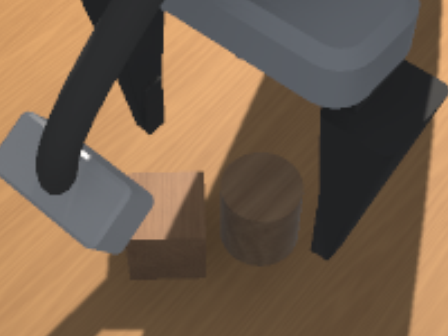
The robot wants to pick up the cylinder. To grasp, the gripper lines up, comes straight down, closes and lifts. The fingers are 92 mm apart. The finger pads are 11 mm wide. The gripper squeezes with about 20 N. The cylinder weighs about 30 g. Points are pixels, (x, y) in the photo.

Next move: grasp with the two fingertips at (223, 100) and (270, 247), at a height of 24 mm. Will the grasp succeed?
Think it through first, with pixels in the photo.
Way in: clear.
The fingers overlap it by 16 mm from their tips.
Width at the pads: 39 mm
Once gripped, the pads press on it head-on.
Weight: about 30 g
Center of mass: (260, 209), 2 mm horizontally from the middle of where it's gripped
The pads can hold that.
Answer: Yes.
